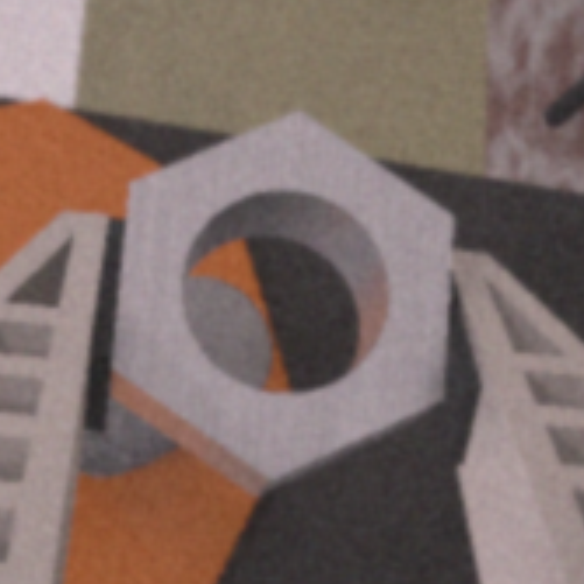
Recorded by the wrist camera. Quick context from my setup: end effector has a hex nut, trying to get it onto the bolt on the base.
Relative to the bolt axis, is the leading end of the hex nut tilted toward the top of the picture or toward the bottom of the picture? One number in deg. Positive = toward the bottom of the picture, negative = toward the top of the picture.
0.6

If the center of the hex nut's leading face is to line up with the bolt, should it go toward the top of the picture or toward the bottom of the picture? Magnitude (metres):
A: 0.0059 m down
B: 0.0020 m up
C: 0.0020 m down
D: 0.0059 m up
B

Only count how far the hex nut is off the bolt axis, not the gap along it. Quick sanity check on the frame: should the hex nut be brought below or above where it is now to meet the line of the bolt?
Above

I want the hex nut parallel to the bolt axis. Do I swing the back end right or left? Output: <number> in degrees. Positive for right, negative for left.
9.8
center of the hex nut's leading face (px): (267, 326)
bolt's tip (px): (201, 348)
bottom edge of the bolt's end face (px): (200, 419)
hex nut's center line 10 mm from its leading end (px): (280, 300)
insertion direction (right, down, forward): [-0.25, 0.17, 0.95]
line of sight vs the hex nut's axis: 13.4°
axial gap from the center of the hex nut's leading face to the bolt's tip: 0.0223 m
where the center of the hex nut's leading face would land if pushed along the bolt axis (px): (206, 368)
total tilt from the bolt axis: 9.8°
